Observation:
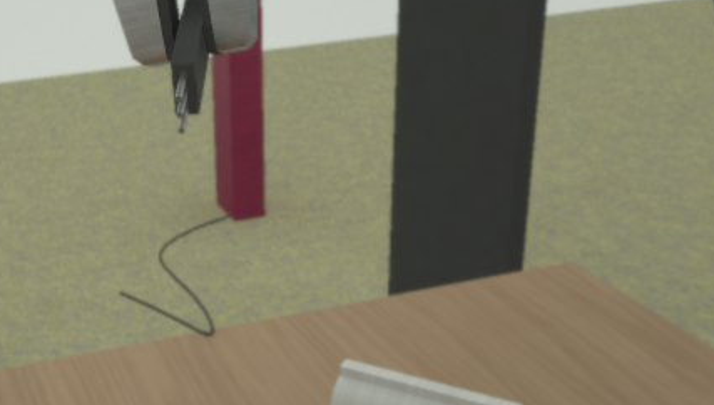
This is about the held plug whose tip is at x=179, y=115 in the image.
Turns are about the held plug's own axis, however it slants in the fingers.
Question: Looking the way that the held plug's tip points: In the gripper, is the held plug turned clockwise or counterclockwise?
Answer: counterclockwise
